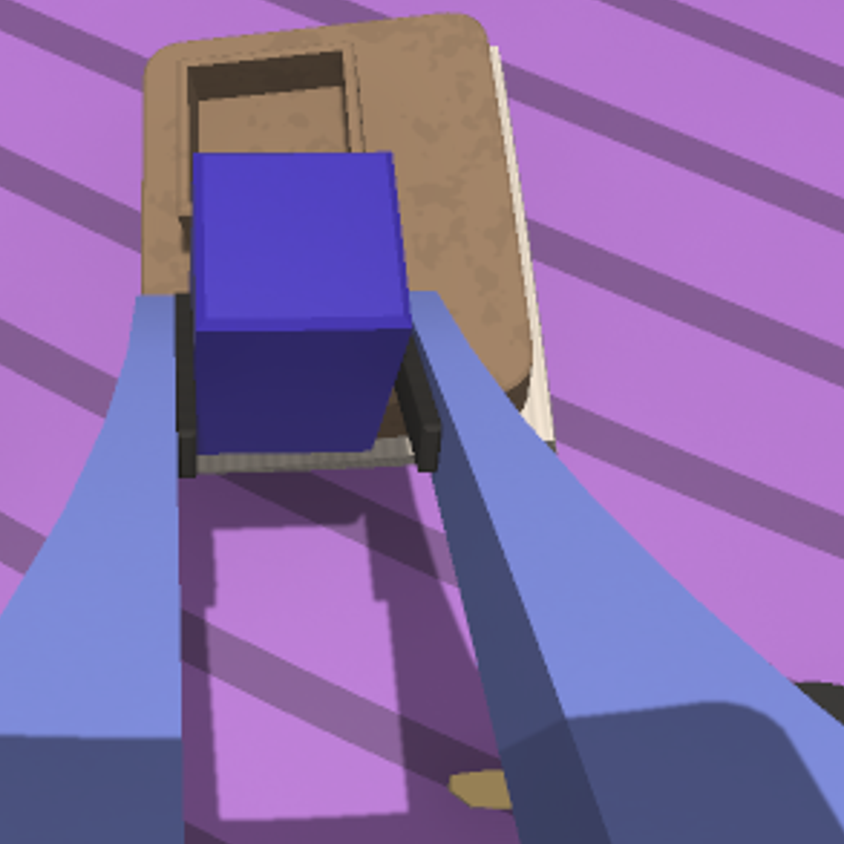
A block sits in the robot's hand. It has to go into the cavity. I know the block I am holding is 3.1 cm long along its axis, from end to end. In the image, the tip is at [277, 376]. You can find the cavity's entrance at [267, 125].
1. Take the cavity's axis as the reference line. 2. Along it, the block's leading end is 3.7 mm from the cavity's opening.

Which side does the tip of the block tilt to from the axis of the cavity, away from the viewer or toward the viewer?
Toward
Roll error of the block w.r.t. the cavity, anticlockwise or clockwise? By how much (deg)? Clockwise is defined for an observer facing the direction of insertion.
Anticlockwise, 1°
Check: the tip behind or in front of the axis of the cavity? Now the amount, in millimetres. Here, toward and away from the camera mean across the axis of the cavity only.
In front, 35 mm
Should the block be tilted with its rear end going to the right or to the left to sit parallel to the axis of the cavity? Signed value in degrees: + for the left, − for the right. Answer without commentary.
12
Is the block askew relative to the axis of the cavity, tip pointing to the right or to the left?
Left
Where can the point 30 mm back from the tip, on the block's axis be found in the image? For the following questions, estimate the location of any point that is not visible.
[299, 239]
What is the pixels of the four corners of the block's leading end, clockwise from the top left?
[195, 307], [350, 305], [362, 447], [198, 450]
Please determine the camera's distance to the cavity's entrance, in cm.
17.7 cm
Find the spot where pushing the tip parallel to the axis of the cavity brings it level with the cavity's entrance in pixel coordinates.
[280, 387]
